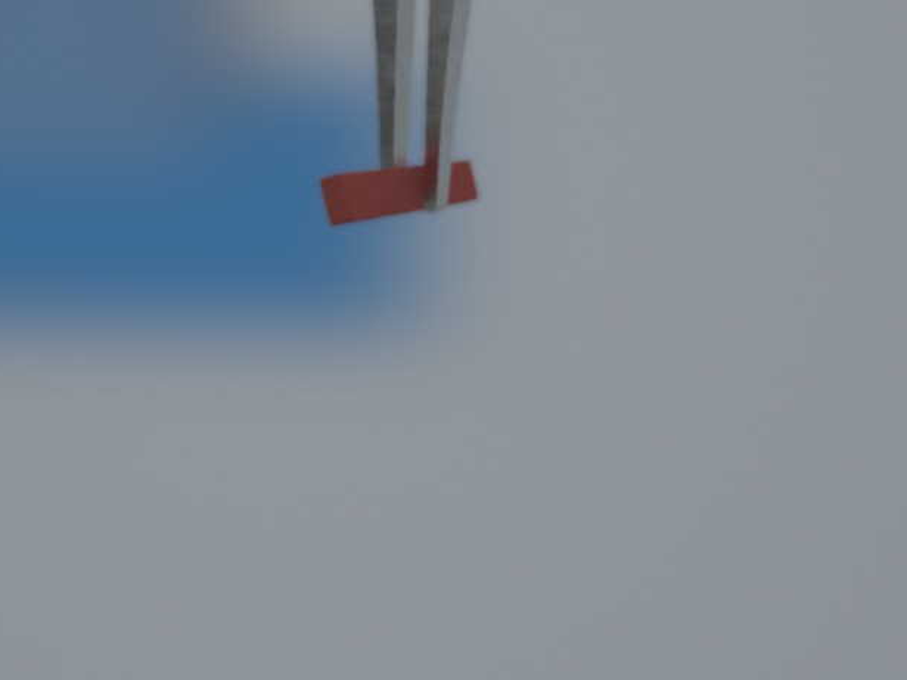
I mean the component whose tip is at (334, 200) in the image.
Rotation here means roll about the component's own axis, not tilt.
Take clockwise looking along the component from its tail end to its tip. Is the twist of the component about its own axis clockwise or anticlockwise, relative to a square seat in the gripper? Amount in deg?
clockwise, 17.3 deg
